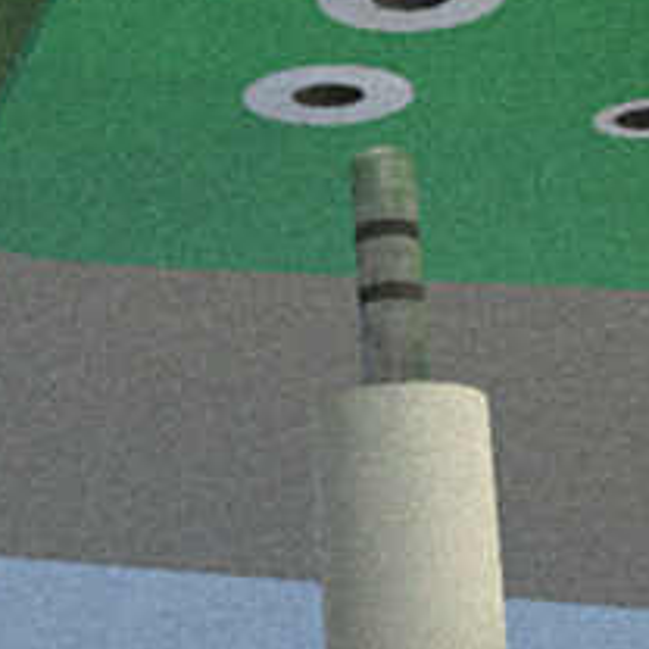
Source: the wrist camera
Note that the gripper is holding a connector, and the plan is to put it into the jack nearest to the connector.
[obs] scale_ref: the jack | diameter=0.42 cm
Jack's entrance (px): [328, 95]
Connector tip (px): [381, 154]
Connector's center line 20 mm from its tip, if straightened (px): [396, 518]
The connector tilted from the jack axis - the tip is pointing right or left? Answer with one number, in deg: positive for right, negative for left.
-1
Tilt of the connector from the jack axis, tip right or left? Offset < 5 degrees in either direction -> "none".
none
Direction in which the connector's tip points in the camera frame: [-0.06, -0.95, 0.32]
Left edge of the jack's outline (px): [291, 96]
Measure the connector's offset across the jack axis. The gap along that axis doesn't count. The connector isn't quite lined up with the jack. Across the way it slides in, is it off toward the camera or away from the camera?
toward
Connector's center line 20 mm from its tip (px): [406, 517]
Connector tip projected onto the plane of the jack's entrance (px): [378, 75]
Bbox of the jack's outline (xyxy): [291, 82, 365, 107]
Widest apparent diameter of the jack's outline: 74 px
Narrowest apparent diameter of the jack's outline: 25 px
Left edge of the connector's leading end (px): [358, 156]
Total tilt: 2 degrees
